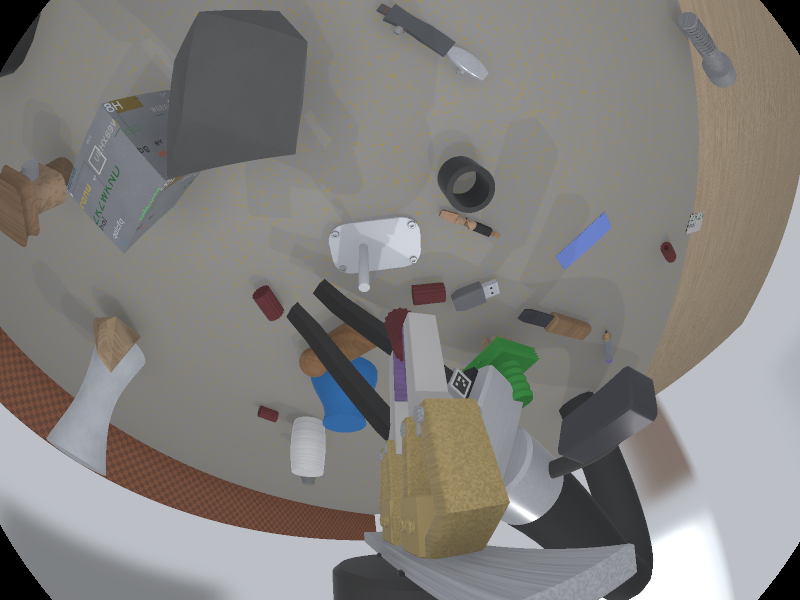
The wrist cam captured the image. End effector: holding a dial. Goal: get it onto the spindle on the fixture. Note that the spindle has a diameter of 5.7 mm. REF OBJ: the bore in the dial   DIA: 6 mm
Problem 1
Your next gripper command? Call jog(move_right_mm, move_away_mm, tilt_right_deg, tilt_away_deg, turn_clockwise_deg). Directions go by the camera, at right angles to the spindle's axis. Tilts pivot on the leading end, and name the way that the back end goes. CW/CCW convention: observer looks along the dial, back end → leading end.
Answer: jog(-15.4, -5.2, -7, 12, 0)
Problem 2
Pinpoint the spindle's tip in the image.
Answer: (364, 287)
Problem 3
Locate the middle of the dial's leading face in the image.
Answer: (399, 320)
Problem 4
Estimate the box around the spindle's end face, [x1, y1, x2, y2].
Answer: [358, 283, 369, 292]
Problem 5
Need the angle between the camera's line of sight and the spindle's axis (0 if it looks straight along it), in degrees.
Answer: 38
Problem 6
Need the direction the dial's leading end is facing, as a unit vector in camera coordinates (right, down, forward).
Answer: [-0.24, -0.46, 0.86]
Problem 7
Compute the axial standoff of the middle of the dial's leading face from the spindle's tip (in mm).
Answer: 20.7
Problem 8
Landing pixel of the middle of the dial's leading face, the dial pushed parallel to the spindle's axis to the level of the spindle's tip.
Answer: (394, 292)
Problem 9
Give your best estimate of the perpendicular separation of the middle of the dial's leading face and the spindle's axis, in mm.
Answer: 16.2
